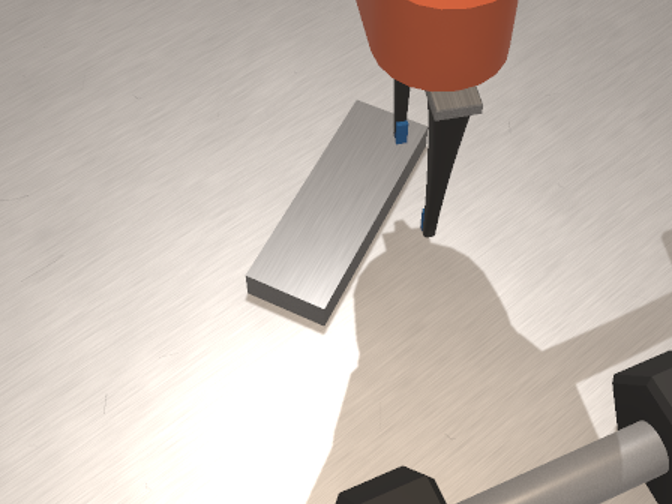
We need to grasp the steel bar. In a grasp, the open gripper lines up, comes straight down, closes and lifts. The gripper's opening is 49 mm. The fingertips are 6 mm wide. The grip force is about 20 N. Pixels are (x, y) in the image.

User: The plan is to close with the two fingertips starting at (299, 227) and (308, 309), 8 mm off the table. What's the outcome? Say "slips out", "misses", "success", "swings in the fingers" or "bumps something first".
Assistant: bumps something first
